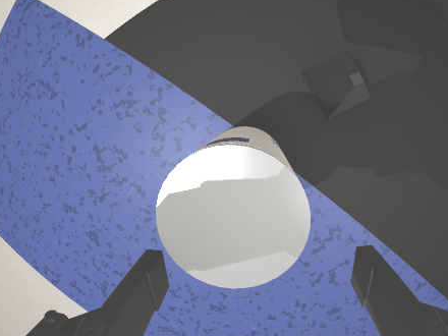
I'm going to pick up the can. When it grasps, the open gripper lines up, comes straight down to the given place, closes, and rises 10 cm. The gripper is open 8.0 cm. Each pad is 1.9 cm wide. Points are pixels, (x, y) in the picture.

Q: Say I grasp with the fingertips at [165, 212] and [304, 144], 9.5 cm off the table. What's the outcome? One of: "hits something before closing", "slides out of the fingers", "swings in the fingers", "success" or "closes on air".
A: success
